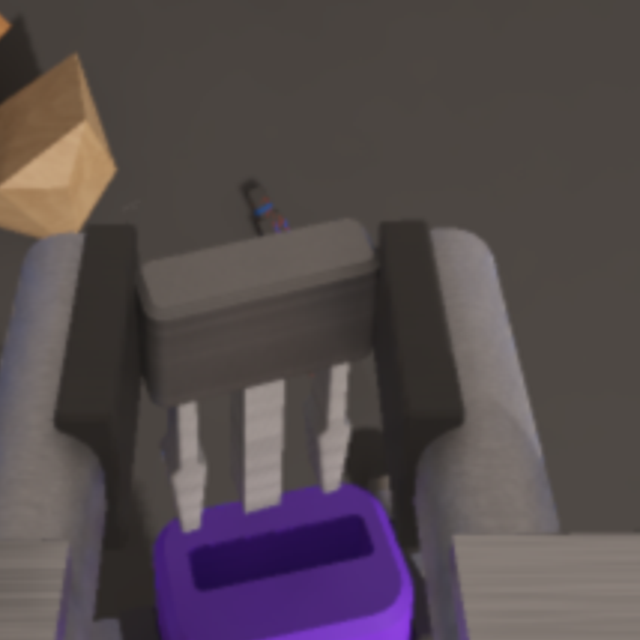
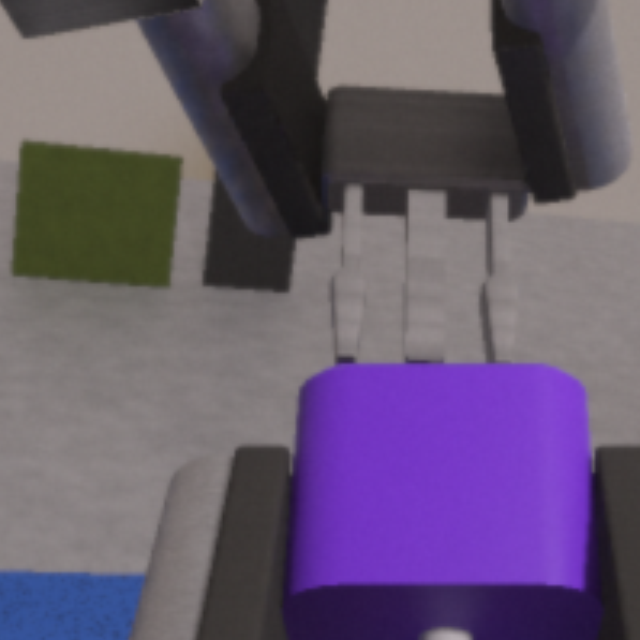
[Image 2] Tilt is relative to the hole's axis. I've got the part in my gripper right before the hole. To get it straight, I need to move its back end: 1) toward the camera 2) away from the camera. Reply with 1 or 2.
2

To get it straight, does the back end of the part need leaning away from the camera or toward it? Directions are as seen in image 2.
Away from the camera

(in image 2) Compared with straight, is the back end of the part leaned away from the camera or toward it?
Toward the camera

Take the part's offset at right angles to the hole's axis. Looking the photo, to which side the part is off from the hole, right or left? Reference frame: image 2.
Left

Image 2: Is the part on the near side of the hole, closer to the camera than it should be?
No
